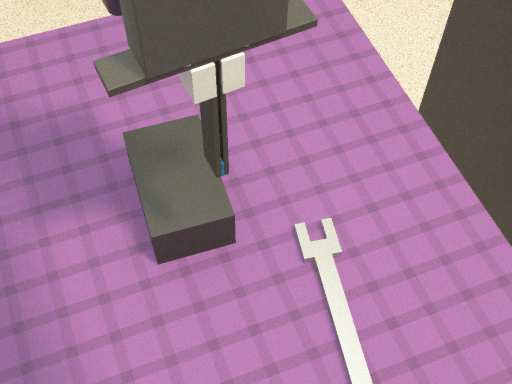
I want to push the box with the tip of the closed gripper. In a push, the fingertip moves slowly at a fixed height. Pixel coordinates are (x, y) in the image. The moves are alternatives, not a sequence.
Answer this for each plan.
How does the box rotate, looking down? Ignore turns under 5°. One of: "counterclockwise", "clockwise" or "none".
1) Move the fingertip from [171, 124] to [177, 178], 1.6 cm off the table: none
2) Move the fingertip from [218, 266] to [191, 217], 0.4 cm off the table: none
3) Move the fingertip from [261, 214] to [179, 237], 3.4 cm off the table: clockwise
